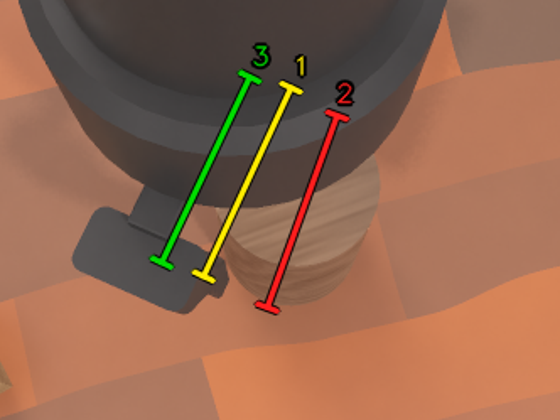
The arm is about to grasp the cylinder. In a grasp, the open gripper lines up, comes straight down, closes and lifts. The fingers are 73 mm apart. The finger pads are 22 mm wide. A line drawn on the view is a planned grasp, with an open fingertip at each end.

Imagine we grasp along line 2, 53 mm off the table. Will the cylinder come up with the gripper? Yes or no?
Yes
